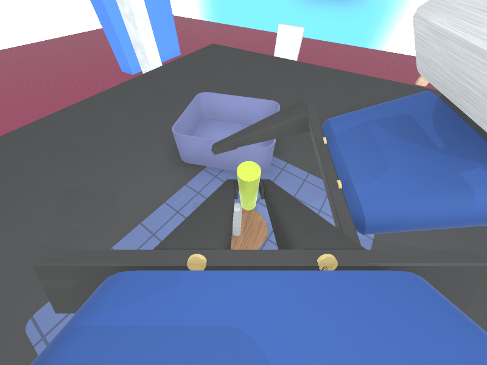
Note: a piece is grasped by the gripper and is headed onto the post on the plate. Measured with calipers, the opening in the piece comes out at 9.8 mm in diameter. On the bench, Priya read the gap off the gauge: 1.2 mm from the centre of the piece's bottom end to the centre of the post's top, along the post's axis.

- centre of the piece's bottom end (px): [248, 203]
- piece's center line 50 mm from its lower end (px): [248, 174]
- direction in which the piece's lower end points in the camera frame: [0.03, 0.48, 0.87]
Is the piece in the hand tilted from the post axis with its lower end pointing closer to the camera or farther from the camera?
farther
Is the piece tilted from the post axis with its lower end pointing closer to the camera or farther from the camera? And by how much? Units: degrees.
farther, 9°
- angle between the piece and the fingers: 48°
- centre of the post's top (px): [237, 205]
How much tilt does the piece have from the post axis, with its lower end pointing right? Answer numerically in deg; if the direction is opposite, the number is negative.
3
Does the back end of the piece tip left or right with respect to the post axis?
left
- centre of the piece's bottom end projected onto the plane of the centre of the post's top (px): [248, 203]
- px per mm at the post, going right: 1.1
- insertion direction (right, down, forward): [-0.03, 0.62, 0.79]
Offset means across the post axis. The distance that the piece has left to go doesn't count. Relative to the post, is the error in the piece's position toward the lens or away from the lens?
Away from the lens
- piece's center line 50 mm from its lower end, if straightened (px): [253, 164]
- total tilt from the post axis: 10°
